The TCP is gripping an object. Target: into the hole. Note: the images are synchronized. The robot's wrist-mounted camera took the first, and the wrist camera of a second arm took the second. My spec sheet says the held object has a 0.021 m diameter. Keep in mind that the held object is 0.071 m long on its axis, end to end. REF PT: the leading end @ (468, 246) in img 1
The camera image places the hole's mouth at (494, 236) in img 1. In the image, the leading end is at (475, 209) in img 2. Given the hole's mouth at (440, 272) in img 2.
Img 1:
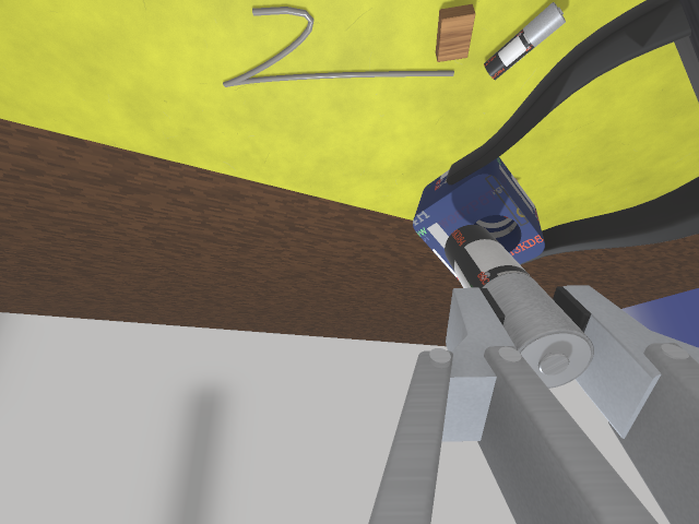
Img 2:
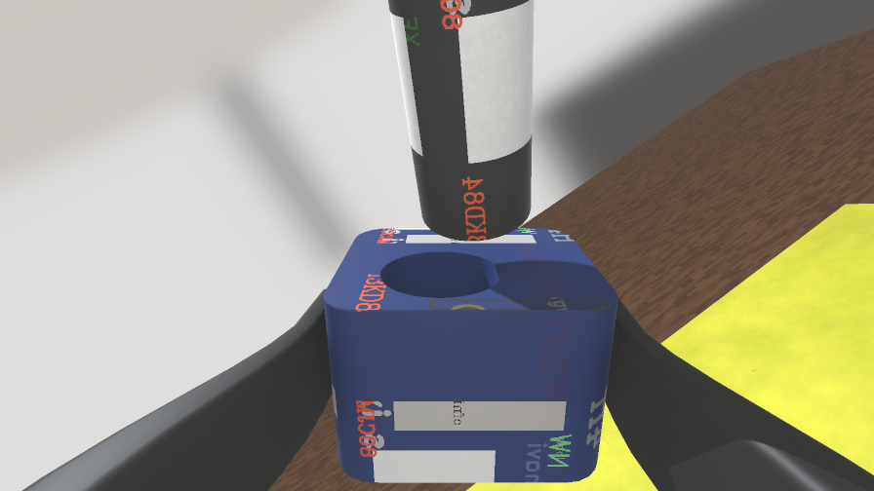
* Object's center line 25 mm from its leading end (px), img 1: (488, 274)
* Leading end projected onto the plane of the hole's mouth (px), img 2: (474, 255)
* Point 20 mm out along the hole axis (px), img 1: (495, 261)
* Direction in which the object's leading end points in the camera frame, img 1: [0.00, -0.47, 0.88]
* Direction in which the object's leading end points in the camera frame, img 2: [0.10, 0.78, 0.62]
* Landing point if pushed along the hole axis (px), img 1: (468, 235)
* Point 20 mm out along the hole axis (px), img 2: (439, 163)

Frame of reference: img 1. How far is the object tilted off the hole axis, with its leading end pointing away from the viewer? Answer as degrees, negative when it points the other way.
6

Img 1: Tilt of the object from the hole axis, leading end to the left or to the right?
Left
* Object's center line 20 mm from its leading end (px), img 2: (468, 110)
